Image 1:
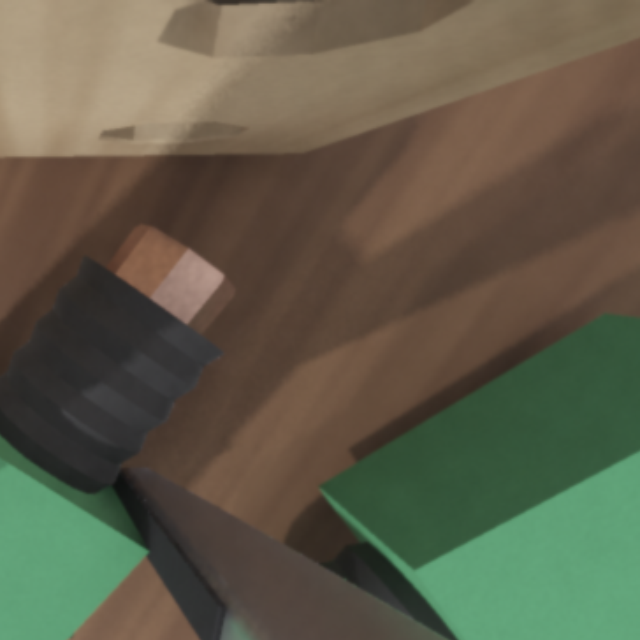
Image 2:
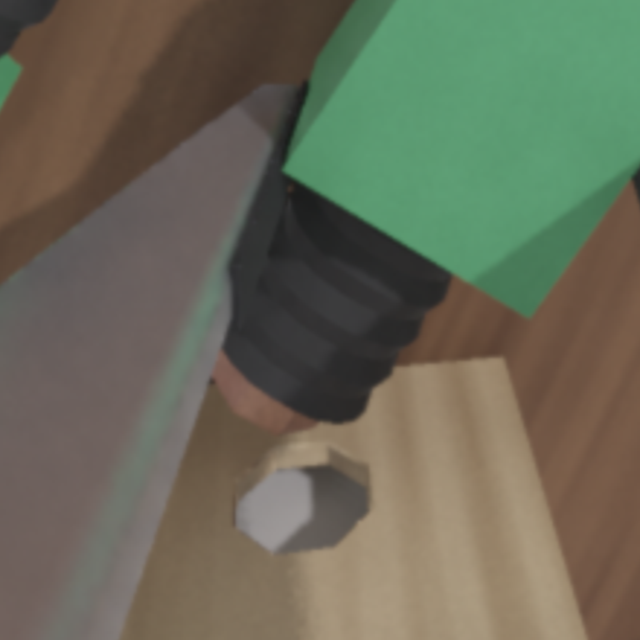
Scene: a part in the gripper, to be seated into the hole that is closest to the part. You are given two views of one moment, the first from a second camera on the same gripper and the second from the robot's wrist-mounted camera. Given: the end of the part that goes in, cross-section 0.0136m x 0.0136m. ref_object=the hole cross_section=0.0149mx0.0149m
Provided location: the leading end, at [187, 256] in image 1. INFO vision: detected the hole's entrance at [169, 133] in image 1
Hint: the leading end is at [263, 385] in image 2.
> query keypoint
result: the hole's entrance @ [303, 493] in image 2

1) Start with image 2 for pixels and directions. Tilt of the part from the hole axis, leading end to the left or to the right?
left
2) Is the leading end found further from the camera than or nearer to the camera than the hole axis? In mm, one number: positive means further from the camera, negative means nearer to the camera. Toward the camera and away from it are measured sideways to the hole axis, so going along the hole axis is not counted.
+1.8
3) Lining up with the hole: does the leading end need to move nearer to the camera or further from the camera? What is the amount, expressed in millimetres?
nearer, 1.8 mm
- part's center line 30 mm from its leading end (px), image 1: [39, 444]
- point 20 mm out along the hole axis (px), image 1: [148, 311]
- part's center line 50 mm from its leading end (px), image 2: [513, 23]
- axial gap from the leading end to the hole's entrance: 13.3 mm
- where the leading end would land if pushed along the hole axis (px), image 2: [266, 486]
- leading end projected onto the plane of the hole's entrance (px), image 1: [203, 135]
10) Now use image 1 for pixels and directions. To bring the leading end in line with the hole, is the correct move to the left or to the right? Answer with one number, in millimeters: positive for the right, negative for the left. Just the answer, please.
-3.7
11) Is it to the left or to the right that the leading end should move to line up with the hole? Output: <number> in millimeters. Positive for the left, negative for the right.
+3.7
